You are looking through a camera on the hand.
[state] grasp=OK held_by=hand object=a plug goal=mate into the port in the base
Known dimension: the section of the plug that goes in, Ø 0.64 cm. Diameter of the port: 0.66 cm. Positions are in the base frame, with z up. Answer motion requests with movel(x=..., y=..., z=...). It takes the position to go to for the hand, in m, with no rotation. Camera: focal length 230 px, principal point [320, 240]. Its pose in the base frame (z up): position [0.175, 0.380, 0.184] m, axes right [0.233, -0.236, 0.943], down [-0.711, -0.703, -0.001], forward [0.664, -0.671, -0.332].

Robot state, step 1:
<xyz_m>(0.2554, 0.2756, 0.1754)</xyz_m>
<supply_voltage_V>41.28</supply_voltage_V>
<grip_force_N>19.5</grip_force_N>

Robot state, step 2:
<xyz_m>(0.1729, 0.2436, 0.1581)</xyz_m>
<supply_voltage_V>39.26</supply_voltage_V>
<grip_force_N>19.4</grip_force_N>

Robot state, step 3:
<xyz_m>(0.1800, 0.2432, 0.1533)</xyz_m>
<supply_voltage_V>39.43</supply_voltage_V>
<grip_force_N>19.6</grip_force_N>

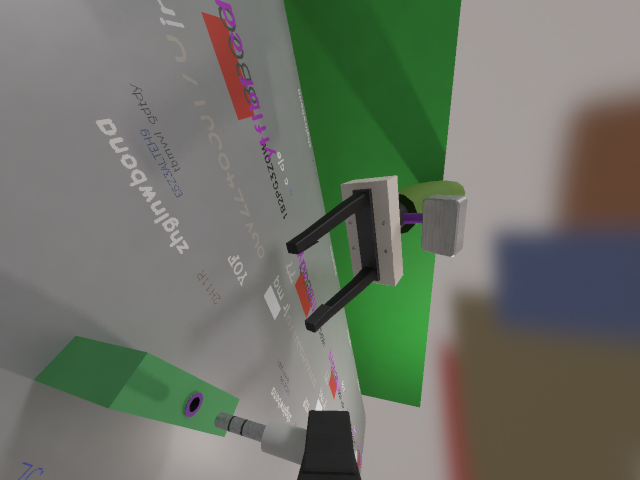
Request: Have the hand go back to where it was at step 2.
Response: movel(x=0.1729, y=0.2436, z=0.1581)
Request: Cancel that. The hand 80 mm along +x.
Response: movel(x=0.2600, y=0.2432, z=0.1533)
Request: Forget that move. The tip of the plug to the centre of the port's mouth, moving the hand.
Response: movel(x=0.1826, y=0.2486, z=0.1397)
